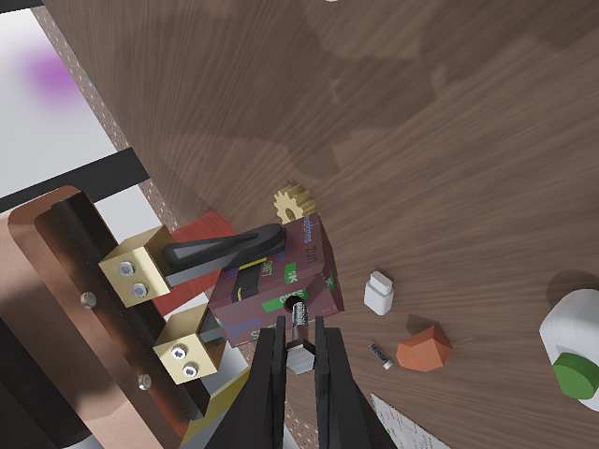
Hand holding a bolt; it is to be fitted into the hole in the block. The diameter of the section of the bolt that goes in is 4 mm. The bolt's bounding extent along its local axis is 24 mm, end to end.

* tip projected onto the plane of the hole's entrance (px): (300, 305)
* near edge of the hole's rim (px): (294, 296)
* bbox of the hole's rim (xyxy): [285, 296, 303, 312]
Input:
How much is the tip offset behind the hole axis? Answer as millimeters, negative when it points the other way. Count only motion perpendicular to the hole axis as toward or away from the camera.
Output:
0.5
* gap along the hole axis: 1.5 mm
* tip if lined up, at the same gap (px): (294, 307)
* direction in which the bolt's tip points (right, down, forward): [0.01, -0.23, 0.97]
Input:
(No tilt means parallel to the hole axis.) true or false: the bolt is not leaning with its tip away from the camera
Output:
false
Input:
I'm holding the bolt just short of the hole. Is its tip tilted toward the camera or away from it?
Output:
Away from the camera.
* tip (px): (300, 309)
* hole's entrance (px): (294, 304)
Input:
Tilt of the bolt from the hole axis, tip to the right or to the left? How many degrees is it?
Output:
0°
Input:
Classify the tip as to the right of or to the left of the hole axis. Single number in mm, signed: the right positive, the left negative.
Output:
1.5
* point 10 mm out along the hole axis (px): (293, 326)
